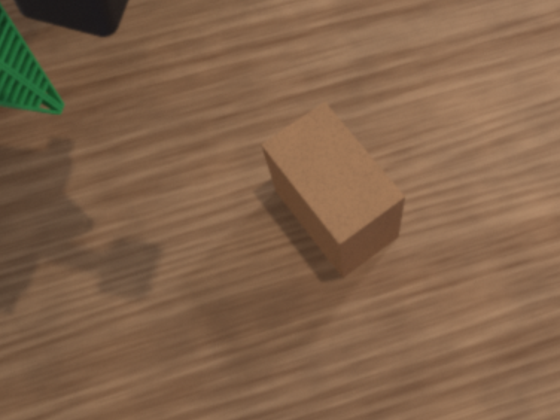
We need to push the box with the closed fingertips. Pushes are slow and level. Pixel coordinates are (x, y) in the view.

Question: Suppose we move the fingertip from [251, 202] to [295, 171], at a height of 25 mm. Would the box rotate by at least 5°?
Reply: Yes.
